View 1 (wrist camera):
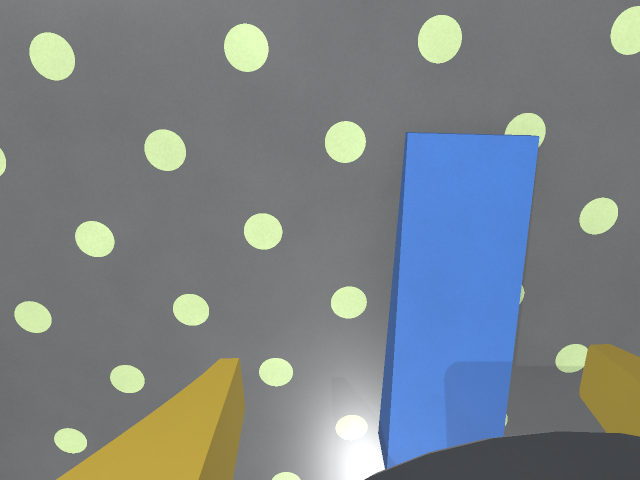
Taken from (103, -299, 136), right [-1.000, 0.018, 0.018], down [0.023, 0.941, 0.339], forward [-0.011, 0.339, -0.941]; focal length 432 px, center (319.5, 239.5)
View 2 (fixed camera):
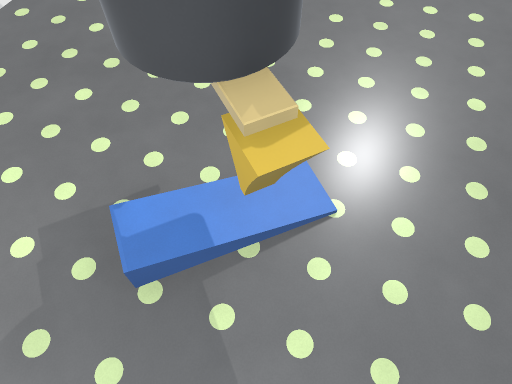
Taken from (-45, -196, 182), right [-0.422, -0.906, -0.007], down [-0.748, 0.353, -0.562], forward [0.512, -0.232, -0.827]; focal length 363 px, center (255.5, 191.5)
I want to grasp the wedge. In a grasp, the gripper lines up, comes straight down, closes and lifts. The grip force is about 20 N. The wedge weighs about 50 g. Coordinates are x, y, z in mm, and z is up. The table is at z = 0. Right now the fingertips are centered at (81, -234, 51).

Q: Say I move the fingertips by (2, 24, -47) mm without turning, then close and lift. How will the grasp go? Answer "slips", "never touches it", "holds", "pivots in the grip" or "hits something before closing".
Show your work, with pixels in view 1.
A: Open fingertips: (263, 353) and (488, 345)
Their height above the table: 4 mm
Way in: a finger hits the wedge at (499, 377).
Answer: hits something before closing
